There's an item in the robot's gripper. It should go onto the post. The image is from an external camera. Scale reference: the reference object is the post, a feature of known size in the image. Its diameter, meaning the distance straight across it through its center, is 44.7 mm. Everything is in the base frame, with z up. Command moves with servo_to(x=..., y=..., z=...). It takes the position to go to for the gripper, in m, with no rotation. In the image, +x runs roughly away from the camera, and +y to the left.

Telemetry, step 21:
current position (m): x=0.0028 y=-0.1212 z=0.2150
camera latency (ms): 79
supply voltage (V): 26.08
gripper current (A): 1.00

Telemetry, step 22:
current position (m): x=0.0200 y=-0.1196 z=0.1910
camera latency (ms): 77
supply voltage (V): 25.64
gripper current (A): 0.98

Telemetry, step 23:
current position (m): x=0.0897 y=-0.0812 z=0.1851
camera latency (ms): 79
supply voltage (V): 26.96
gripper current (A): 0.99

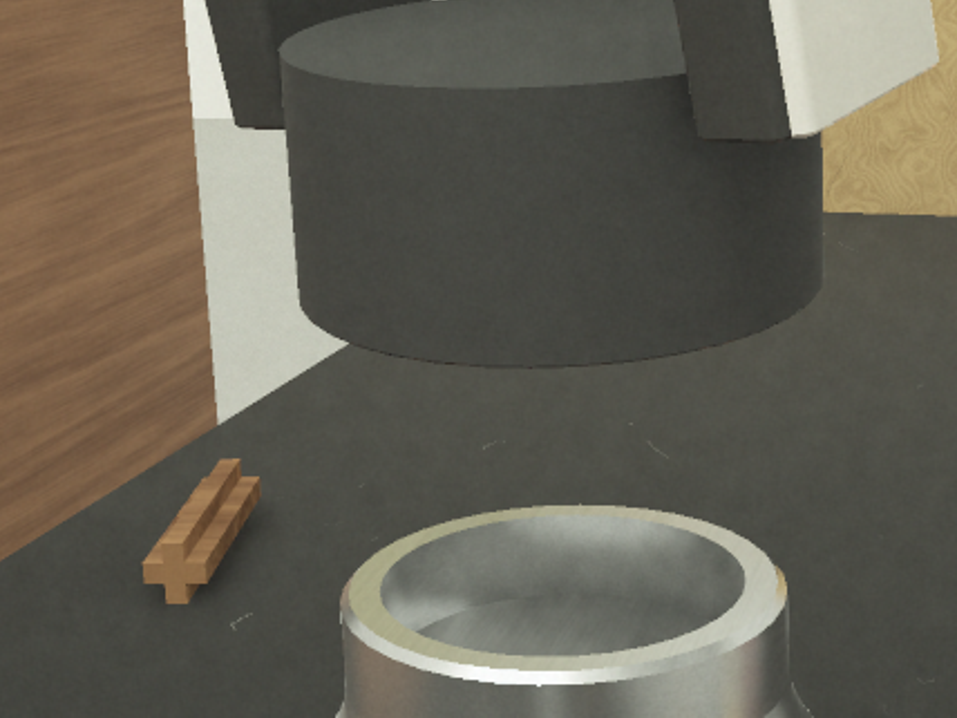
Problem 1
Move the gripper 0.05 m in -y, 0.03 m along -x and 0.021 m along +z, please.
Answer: servo_to(x=0.0597, y=-0.1312, z=0.2061)
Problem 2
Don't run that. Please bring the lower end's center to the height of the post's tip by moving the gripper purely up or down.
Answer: servo_to(x=0.0897, y=-0.0812, z=0.1543)
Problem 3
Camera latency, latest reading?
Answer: 79 ms
